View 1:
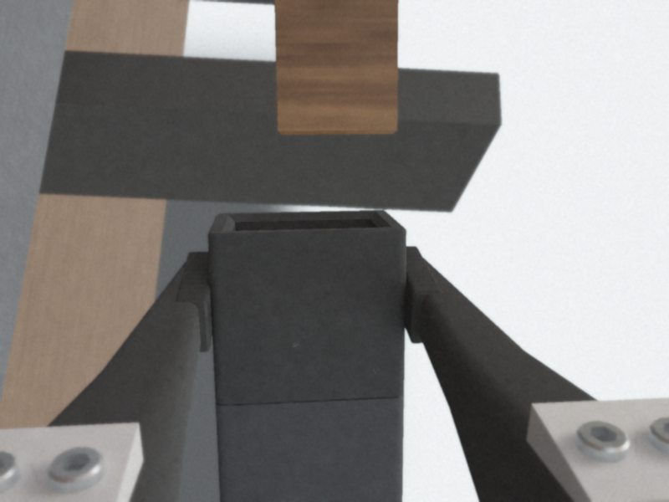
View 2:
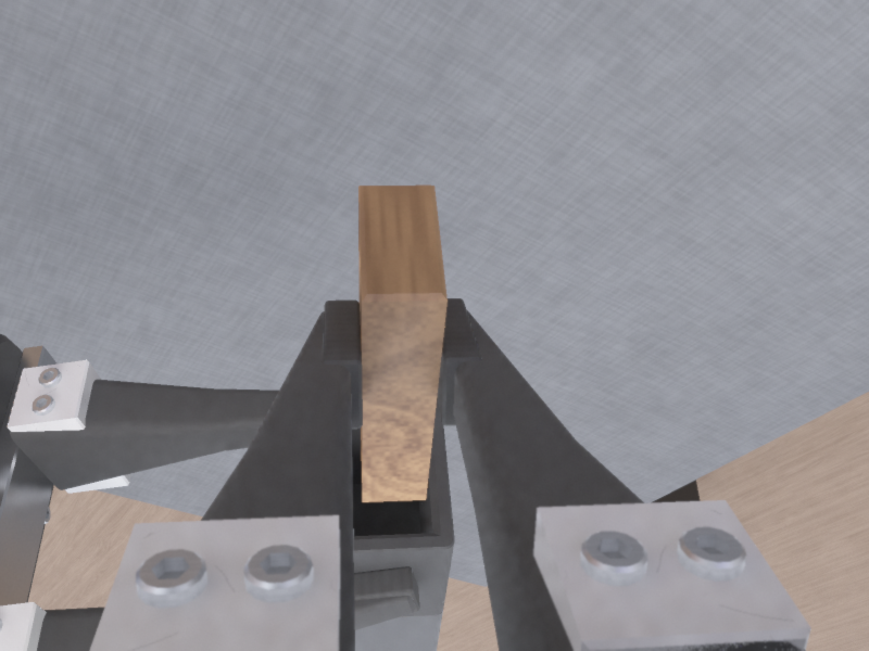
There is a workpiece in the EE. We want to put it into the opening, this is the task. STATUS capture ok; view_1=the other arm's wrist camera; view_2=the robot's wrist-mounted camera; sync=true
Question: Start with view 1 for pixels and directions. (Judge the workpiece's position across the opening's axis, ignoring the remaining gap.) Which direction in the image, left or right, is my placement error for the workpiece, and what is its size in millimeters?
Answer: Right, 6.5 mm
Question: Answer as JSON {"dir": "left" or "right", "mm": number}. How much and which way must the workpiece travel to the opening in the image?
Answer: {"dir": "left", "mm": 6.5}
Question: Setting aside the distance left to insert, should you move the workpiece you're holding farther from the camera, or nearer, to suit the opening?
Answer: Nearer
